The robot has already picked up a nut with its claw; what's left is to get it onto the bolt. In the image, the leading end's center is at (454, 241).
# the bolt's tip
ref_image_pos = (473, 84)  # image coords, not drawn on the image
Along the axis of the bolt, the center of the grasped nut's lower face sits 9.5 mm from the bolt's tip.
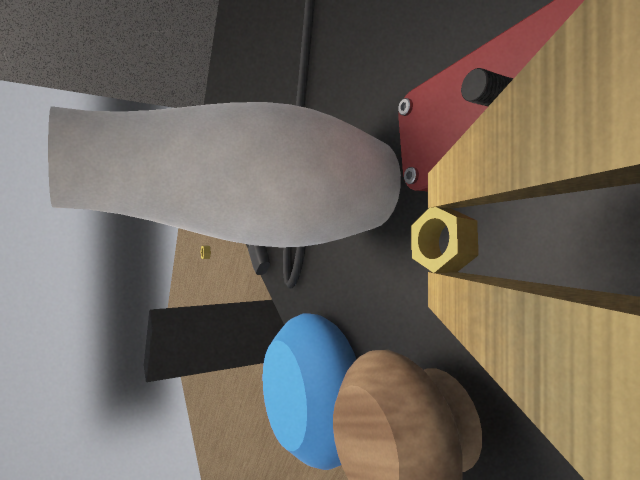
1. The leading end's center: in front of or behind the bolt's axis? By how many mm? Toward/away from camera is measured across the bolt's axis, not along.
13.1 mm in front
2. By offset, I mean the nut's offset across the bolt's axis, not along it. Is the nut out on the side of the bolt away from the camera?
No
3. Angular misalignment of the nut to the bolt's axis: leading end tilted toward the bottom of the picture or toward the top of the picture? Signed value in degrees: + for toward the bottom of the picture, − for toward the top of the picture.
5
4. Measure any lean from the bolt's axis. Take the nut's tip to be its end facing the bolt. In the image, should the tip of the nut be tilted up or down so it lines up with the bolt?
up
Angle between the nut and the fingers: 69°
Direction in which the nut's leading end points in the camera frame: [0.85, 0.09, 0.52]
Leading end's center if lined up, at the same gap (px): (445, 76)
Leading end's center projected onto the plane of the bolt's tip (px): (482, 241)
